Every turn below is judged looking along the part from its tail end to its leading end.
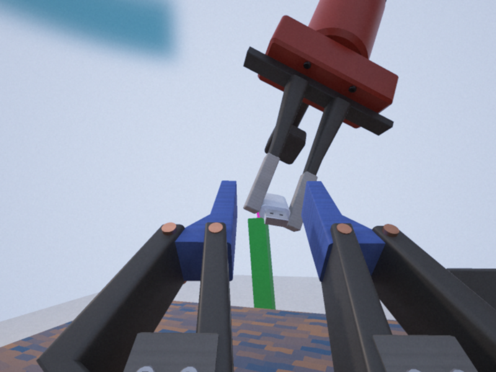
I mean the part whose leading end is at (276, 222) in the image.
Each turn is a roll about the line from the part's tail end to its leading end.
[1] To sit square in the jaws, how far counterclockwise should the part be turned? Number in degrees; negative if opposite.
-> 16
